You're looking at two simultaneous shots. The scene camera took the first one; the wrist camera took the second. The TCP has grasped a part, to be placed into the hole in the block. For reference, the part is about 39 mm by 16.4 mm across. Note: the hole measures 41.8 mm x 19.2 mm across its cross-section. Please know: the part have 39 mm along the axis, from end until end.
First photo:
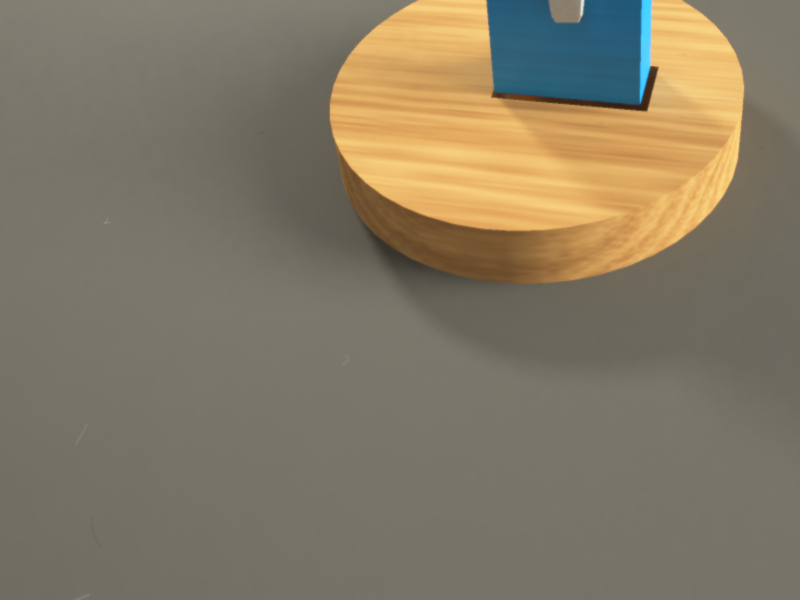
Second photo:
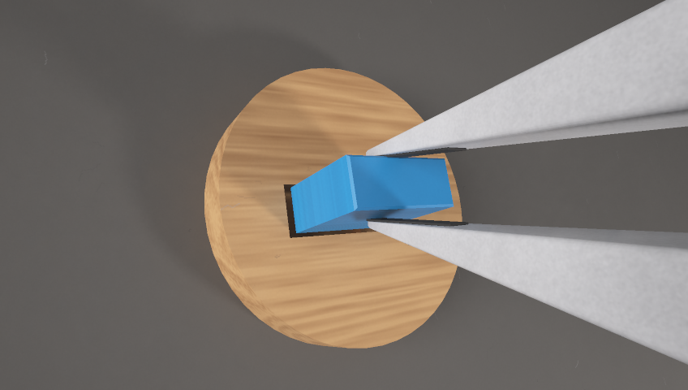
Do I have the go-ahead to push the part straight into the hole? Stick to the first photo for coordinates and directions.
Yes. It's lined up and straight, so slide it straight in.
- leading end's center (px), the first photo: [572, 81]
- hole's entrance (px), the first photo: [574, 82]
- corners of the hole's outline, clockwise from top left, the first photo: [507, 54], [659, 66], [647, 111], [490, 97]
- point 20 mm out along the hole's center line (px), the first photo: [573, 19]
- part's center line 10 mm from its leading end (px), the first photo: [571, 50]
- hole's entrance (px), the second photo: [337, 208]
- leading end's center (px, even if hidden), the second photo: [339, 208]
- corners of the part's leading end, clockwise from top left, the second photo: [291, 190], [376, 189], [382, 225], [296, 231]
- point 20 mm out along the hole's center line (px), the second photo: [367, 196]
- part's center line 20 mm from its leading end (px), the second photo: [369, 196]
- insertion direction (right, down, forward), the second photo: [-0.52, 0.24, 0.82]
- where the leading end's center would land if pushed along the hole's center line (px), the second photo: [339, 208]
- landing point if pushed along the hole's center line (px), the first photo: [572, 81]
